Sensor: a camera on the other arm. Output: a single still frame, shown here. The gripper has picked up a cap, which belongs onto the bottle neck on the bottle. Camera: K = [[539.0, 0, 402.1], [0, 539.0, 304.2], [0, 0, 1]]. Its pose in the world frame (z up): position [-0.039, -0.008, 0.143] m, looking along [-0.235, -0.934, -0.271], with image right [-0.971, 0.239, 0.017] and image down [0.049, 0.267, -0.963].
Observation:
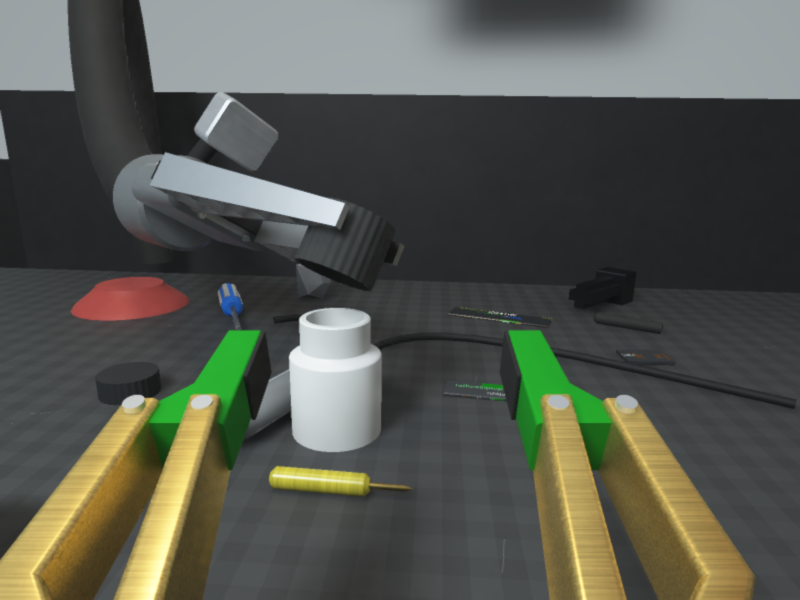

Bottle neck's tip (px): [335, 317]
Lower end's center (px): [333, 275]
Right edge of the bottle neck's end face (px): [369, 316]
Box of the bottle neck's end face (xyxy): [300, 308, 369, 327]
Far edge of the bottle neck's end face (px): [334, 308]
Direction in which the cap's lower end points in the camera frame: [-0.37, 0.92, -0.12]
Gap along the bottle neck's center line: 22.2 mm
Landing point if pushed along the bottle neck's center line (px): [333, 318]
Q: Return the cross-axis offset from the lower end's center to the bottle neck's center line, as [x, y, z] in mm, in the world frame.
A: [-0.9, -2.1, 0.0]
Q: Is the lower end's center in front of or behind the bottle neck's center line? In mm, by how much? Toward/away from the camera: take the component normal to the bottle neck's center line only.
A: 2.2 mm in front
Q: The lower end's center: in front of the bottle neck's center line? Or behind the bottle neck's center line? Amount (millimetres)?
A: 2.2 mm in front
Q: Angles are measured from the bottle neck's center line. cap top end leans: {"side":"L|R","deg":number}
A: {"side":"R","deg":23}
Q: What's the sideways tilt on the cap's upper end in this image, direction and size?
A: Right, 23°
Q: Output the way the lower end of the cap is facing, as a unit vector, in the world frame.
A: [0.43, 0.27, -0.86]
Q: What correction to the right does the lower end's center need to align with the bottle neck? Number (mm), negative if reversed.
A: 0.6
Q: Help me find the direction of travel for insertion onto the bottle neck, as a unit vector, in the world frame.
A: [0.00, 0.00, -1.00]
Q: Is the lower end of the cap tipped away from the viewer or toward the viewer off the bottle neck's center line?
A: Toward
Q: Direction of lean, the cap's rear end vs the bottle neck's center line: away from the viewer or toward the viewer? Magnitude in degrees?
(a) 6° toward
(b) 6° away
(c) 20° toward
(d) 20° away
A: d
